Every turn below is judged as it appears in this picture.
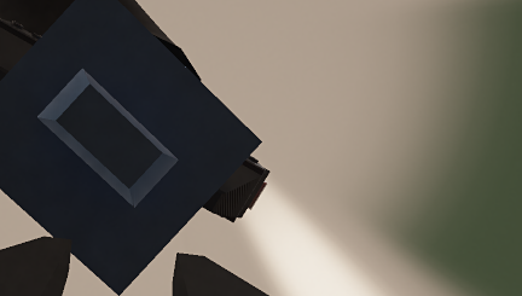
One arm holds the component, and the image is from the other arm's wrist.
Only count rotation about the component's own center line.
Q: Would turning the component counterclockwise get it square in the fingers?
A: yes
